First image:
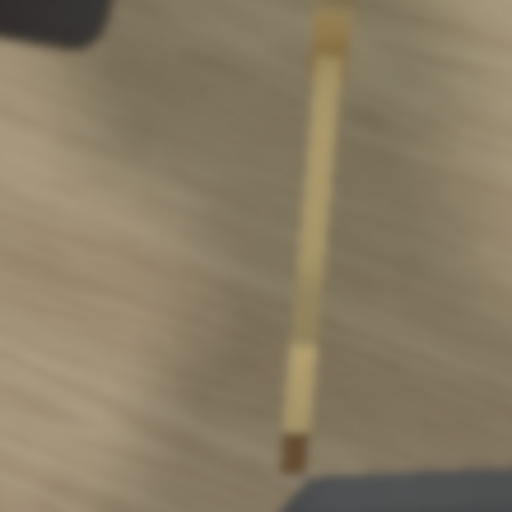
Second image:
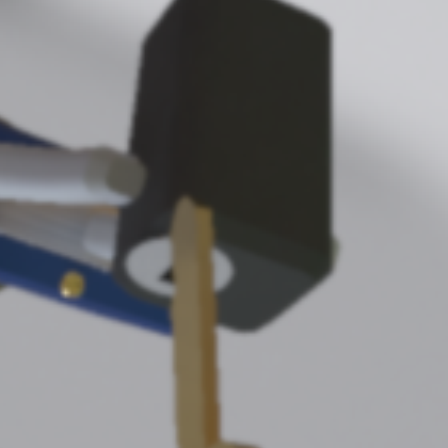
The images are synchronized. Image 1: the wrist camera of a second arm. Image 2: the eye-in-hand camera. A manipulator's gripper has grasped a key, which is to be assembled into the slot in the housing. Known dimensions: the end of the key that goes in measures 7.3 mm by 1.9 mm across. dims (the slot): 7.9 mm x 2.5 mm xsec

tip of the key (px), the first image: (292, 474)
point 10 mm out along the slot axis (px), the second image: (172, 337)
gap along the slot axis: 0.8 mm
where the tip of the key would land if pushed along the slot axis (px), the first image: (292, 485)
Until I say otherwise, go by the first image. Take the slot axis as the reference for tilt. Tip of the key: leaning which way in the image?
Left
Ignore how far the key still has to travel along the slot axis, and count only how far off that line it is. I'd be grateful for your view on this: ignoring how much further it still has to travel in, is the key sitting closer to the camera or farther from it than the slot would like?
farther
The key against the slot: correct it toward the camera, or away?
toward the camera
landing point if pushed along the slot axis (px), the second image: (189, 196)
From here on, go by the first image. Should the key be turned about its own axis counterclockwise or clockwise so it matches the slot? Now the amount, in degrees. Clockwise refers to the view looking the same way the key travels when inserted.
3.3 degrees clockwise
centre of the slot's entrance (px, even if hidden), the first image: (370, 476)
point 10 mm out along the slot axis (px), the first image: (364, 327)
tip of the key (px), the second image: (189, 201)
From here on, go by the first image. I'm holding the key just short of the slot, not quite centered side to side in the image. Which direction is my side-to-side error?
Leftward.
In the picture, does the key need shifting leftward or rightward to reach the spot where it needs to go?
It needs shifting rightward.
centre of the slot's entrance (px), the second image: (179, 268)
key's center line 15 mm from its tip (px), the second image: (192, 319)
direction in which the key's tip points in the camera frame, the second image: [-0.01, -0.84, 0.54]
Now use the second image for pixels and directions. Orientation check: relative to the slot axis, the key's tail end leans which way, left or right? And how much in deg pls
6.1 degrees right
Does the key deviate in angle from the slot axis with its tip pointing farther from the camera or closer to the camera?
closer
